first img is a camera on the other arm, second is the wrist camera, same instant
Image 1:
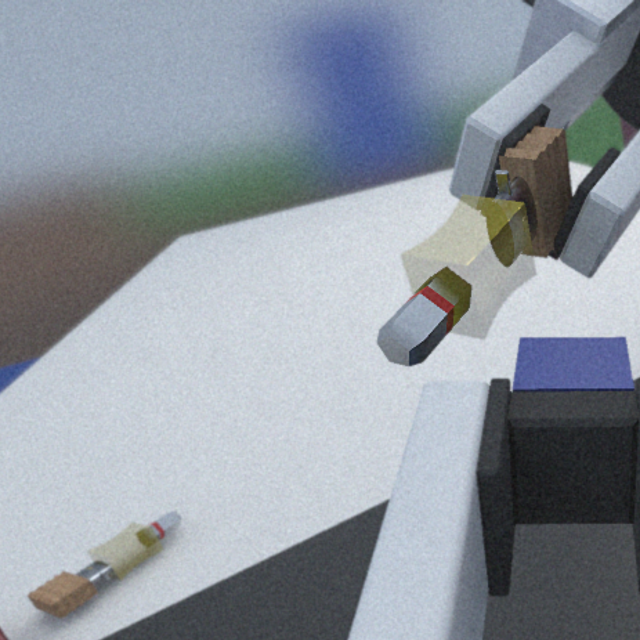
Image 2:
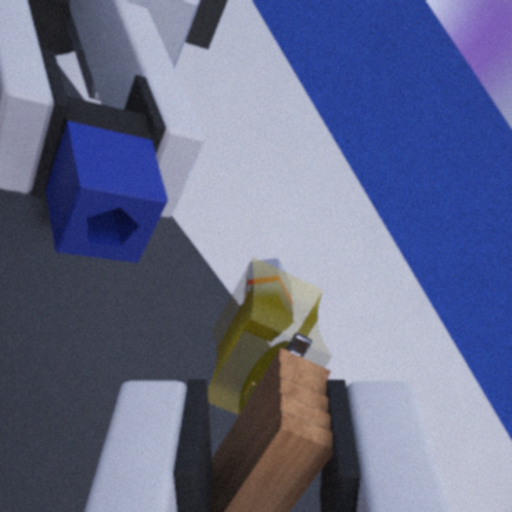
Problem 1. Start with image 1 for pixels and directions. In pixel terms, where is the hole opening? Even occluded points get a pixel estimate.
(573, 383)
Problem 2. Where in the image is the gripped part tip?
(394, 351)
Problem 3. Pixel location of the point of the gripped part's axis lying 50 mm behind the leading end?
(532, 199)
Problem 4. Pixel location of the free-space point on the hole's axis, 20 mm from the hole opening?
(572, 329)
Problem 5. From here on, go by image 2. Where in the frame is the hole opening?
(111, 228)
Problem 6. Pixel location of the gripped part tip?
(266, 272)
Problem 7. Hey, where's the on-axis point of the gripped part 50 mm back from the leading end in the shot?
(266, 438)
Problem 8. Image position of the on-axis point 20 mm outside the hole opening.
(131, 317)
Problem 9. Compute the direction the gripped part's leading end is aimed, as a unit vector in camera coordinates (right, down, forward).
[0.02, -0.57, 0.82]
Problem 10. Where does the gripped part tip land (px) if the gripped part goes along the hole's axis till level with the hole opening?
(256, 243)
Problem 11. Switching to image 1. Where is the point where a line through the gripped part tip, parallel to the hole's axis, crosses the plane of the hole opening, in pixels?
(383, 373)
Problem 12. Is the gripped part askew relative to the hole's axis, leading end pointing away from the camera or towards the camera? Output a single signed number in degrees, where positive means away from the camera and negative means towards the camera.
22.5
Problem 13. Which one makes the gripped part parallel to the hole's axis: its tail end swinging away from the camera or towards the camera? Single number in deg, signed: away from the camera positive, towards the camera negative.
22.5
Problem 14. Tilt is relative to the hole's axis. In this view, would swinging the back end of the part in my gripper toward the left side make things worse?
No
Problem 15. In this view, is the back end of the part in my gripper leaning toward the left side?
No
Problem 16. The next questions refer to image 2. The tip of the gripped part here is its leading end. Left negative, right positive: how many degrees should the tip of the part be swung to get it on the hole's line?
-11.3°
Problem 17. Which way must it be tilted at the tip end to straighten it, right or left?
left
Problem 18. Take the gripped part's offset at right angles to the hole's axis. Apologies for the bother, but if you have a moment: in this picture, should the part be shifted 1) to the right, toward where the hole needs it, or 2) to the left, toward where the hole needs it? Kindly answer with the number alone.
2
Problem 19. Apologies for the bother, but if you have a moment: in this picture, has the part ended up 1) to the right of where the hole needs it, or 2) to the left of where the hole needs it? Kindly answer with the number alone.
1
